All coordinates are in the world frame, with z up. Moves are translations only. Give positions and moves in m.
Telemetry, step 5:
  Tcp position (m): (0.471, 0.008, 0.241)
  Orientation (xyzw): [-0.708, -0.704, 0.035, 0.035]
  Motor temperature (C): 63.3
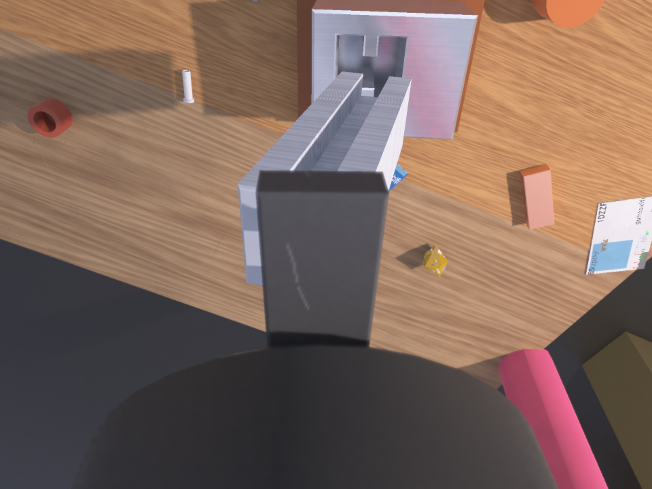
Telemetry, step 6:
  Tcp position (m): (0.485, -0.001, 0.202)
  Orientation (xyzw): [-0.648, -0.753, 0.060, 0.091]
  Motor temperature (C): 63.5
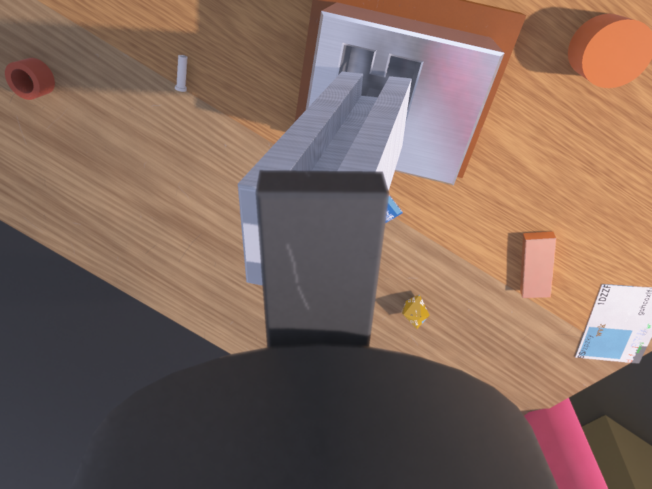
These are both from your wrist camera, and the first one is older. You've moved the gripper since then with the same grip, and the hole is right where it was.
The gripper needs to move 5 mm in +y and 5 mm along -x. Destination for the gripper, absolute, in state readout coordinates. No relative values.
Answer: (0.480, 0.004, 0.202)
